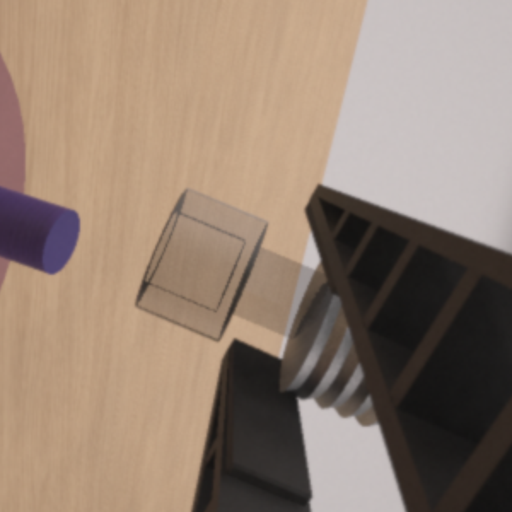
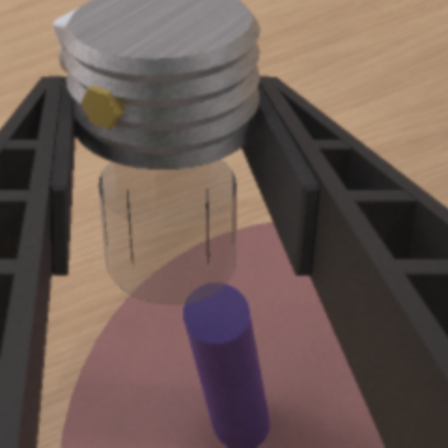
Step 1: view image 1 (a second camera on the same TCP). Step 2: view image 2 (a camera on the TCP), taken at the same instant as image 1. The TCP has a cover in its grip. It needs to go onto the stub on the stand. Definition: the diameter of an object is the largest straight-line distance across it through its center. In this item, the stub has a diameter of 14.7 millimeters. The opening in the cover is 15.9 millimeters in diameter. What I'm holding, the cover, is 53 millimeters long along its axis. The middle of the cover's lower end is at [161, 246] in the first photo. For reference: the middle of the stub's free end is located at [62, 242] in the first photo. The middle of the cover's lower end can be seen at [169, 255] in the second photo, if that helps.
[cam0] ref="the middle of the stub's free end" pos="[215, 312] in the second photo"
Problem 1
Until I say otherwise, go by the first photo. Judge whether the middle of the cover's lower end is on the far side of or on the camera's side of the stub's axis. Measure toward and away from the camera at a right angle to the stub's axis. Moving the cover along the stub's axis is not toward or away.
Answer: camera's side
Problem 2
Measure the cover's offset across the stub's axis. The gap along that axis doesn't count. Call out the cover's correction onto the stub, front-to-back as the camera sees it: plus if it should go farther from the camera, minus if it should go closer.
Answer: +3 mm
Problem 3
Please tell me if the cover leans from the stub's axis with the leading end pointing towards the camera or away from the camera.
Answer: towards
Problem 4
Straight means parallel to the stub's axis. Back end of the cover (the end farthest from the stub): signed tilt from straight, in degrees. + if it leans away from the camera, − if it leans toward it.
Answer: 13°
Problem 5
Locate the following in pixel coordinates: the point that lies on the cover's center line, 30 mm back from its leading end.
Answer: [296, 303]
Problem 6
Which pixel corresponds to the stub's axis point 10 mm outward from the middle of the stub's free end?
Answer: [103, 256]
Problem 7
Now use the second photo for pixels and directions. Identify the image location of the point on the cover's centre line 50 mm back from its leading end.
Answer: [159, 31]
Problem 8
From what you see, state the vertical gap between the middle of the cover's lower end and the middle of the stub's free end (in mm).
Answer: 22 mm
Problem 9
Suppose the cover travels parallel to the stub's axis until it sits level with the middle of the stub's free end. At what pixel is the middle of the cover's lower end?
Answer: [187, 320]
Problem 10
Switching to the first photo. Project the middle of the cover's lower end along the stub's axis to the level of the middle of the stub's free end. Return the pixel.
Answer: [65, 214]
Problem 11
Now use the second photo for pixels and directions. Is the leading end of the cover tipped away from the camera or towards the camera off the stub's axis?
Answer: towards
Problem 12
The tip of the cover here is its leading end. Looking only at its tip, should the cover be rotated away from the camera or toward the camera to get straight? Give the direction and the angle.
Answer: Away from the camera, 10°
